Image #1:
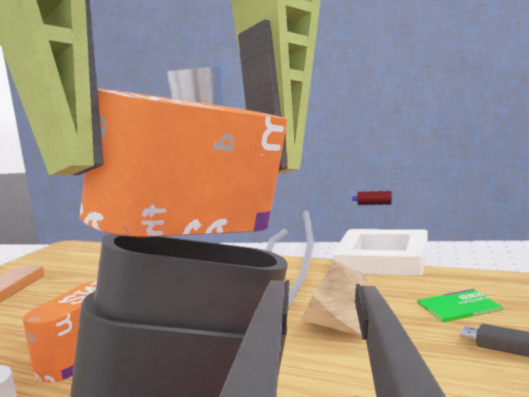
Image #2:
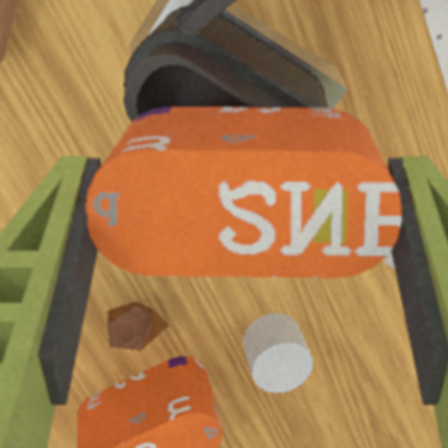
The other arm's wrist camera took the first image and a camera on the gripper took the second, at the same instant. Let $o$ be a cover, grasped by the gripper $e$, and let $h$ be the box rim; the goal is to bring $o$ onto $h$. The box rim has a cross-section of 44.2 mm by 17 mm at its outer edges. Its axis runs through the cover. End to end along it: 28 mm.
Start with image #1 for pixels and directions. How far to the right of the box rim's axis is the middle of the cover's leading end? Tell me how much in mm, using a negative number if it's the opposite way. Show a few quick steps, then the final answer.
Leading end at (181, 221), box rim at (197, 250)
Gap along the axis ≈ 6.4 mm
Pushed straight on, it lands at (177, 247)
Its miss has a component of 19.8 px to the left
Scale that way ≈ 4.23 px/mm
Offset = 19.8 / 4.23 = 4.7 mm
Answer: -4.7

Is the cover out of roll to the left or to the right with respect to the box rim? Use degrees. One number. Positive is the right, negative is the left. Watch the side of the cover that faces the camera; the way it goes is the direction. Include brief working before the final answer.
Across its leading end, its midline runs from (85, 224) to (257, 219)
Matched to the box rim, that would run from (77, 207) to (279, 234)
So it's rolled about 33° to the right
Answer: 33

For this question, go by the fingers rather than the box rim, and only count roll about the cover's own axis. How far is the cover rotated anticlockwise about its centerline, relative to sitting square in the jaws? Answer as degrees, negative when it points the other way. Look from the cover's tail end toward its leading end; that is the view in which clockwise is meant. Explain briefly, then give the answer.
Across its leading end, its midline runs from (85, 224) to (257, 219)
Square in the fingers, that would run from (85, 224) to (257, 219)
So it's rolled about 0°
Answer: 0
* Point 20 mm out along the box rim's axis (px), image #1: (210, 168)
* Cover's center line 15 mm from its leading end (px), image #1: (190, 159)
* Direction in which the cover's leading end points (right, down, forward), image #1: [-0.17, 0.97, 0.18]
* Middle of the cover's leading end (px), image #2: (247, 160)
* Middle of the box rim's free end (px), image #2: (228, 136)
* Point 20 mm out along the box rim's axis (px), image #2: (222, 169)
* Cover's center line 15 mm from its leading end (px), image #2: (245, 187)
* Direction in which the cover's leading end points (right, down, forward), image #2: [0.03, -0.24, 0.97]
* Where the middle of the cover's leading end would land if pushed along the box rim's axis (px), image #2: (248, 150)

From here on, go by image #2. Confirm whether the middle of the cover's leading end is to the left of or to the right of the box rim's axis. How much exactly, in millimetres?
4.1 mm right

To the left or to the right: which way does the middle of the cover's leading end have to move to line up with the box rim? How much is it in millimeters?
4.1 mm left
